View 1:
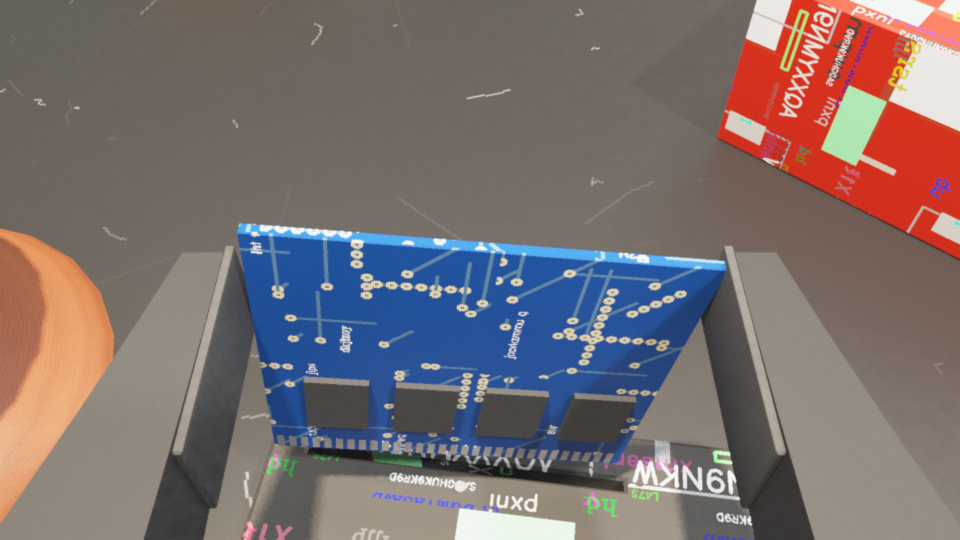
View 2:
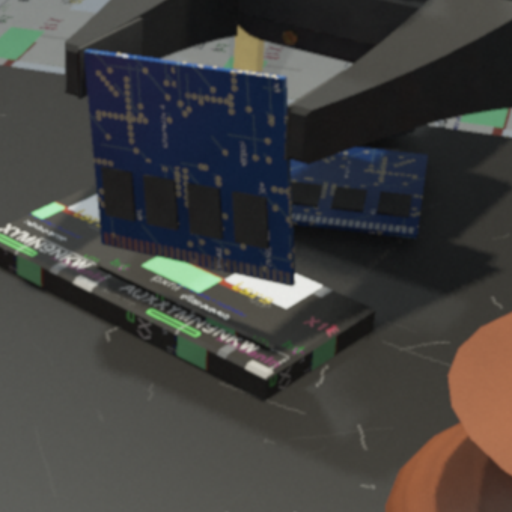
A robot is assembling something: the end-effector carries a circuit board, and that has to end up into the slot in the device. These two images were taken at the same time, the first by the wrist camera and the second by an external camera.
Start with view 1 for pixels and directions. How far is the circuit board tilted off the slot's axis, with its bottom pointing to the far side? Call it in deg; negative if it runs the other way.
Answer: 1
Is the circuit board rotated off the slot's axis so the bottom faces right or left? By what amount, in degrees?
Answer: Left, 7°
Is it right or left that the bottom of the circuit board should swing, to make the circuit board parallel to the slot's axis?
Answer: Right
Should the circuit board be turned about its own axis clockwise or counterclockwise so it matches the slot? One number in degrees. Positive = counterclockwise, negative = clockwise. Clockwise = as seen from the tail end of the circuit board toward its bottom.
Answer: -8
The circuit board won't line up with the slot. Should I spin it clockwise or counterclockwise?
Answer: Spin it 8° clockwise.
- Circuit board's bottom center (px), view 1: [448, 450]
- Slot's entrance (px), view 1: [463, 465]
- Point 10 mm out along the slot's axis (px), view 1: [462, 441]
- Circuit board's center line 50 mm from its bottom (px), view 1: [482, 281]
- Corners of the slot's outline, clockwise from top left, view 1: [312, 442], [621, 479], [621, 490], [309, 452]
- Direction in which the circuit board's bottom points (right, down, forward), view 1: [-0.12, 0.62, 0.78]
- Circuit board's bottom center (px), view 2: [194, 264]
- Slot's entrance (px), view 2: [179, 304]
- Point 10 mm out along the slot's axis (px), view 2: [181, 272]
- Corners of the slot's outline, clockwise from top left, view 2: [96, 267], [101, 264], [270, 345], [265, 348]
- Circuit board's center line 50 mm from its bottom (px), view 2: [182, 89]
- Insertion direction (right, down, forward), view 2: [0.00, 0.89, 0.46]
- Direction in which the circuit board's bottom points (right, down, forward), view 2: [0.09, 0.92, 0.38]
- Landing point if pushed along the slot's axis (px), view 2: [193, 302]
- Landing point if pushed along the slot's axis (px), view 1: [451, 480]
